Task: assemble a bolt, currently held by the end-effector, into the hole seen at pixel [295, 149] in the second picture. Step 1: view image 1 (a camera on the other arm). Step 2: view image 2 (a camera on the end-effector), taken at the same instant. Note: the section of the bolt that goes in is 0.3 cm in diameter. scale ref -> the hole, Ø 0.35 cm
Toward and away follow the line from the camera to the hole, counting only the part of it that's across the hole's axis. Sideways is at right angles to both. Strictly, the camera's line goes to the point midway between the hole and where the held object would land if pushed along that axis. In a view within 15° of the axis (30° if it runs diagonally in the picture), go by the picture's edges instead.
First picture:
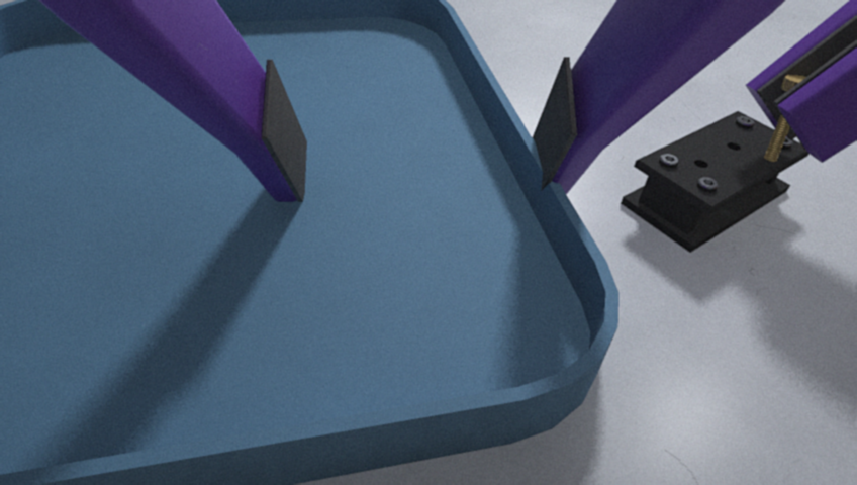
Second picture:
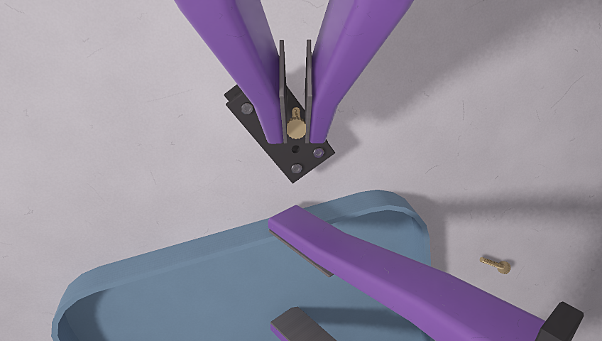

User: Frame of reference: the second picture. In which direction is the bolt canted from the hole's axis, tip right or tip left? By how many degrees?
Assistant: 10° right

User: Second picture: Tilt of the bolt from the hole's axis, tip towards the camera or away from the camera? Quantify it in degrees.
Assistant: 6° away

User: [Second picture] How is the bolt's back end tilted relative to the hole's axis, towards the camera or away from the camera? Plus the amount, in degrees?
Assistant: 6° towards

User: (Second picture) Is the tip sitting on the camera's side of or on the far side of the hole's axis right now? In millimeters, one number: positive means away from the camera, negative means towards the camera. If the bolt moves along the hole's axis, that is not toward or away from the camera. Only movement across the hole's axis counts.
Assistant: -15

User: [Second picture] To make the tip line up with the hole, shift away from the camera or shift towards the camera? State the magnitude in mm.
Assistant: 15 mm away

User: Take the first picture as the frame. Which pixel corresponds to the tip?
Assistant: (770, 158)

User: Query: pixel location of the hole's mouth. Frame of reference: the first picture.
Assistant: (701, 163)

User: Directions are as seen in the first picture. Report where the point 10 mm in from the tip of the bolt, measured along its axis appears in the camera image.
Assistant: (785, 120)

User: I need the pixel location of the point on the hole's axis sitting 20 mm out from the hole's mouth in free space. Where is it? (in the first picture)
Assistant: (733, 91)

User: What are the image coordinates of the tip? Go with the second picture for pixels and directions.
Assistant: (296, 110)

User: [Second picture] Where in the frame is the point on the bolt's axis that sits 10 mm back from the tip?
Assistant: (296, 119)

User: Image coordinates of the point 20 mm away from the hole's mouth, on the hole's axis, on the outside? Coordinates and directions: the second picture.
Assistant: (306, 171)

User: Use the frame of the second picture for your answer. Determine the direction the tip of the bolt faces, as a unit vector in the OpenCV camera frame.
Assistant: [-0.01, -0.44, 0.90]

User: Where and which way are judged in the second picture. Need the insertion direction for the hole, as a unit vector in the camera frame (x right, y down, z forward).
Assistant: [-0.21, -0.45, 0.87]

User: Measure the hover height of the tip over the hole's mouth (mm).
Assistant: 2

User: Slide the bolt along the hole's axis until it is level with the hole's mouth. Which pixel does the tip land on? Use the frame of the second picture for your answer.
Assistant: (295, 109)

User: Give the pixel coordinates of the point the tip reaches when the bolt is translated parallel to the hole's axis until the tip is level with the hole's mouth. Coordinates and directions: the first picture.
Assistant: (766, 165)

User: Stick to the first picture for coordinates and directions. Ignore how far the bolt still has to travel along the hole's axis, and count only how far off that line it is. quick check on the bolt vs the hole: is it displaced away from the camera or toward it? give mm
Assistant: away from the camera, 10 mm
